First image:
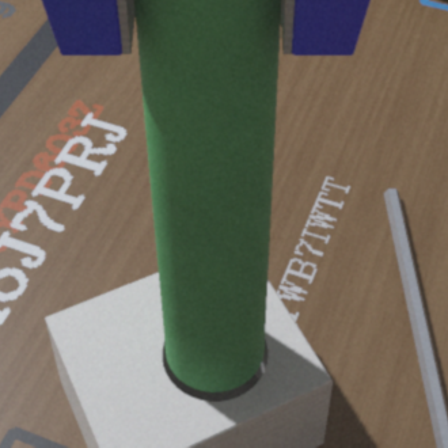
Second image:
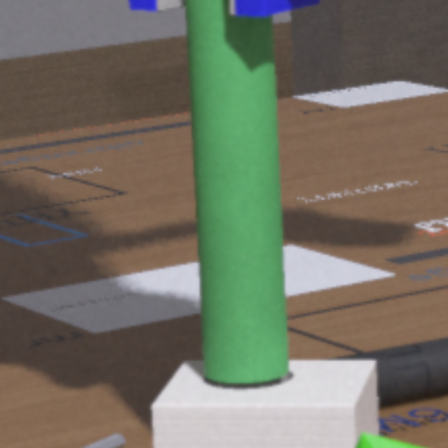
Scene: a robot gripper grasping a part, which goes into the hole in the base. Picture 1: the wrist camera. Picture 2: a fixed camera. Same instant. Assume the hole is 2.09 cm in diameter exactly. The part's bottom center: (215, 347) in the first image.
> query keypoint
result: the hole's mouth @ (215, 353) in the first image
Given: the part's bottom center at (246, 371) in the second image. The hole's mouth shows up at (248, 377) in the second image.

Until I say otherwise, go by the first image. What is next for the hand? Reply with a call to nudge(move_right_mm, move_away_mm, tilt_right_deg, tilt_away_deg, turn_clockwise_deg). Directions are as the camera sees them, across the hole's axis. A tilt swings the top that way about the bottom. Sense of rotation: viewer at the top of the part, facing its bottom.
nudge(0.0, -0.5, 0, 0, 0)
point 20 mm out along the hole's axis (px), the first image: (213, 294)
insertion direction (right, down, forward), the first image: [0.00, 0.70, 0.71]
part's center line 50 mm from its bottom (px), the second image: (235, 155)
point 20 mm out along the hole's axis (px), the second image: (243, 291)
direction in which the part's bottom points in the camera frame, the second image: [0.05, 0.99, 0.16]
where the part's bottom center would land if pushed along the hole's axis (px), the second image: (246, 377)
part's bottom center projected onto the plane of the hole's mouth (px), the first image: (215, 350)
